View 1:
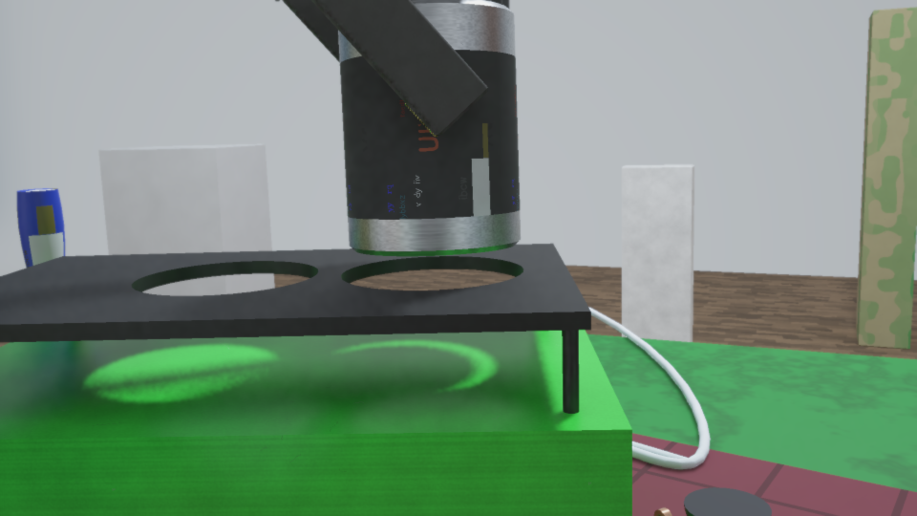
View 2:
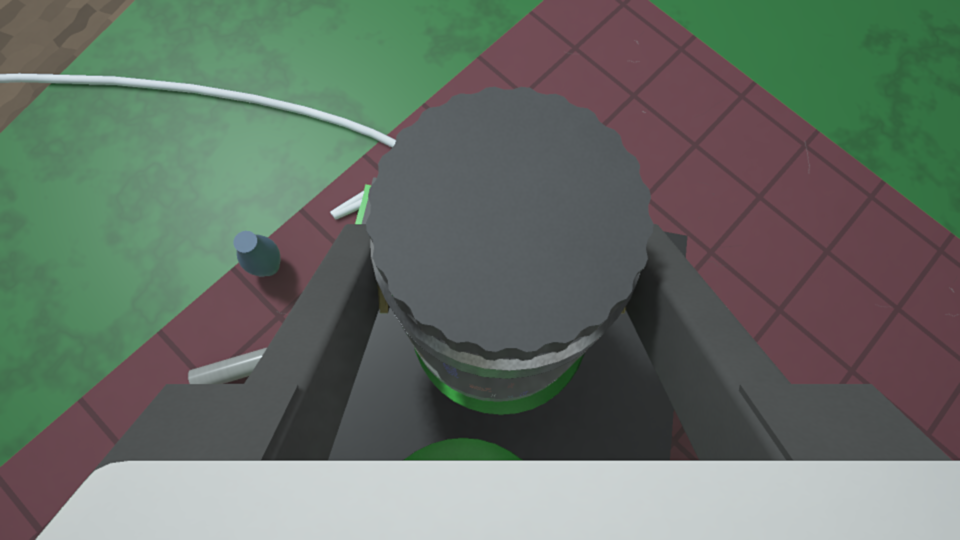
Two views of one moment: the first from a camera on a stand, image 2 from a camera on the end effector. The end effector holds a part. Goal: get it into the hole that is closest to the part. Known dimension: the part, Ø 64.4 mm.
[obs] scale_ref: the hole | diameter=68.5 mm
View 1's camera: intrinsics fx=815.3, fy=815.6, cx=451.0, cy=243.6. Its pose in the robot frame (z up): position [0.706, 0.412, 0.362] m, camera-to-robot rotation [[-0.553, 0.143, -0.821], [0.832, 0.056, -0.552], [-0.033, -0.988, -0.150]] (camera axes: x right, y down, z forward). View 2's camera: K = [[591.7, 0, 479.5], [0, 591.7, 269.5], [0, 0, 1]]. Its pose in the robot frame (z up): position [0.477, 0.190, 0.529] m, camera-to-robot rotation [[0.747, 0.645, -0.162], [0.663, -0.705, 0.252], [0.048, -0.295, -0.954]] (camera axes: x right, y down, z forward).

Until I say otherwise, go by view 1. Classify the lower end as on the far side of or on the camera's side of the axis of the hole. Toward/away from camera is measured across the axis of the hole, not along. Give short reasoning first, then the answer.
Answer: View 1: lower end at (435, 246), hole at (432, 271)
View 2: lower end at (496, 313), hole at (500, 322)
Let g be the gap along the axis, d the offset away from view 1's camera, and s the offset to the right in view 1
s ≈ 1.4 mm
In view 1 it looks 9.3 mm out along the axis: 0.98 g + 0.18 d = 9.3
In view 2 it looks -2.4 mm across the axis (right is positive): -0.97 d - 0.26 s = -2.4
Solving: g = 9.1 mm, d = 2.1 mm
Answer: Far side
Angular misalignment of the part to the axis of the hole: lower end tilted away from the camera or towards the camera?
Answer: Towards
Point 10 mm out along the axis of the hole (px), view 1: (431, 245)
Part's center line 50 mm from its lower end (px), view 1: (430, 112)
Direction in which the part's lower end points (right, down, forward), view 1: [0.04, 0.99, 0.10]
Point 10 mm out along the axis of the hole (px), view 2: (502, 317)
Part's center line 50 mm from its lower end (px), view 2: (501, 274)
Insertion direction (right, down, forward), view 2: [-0.05, 0.30, 0.95]
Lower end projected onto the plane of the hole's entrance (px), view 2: (495, 318)
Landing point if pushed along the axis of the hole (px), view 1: (436, 270)
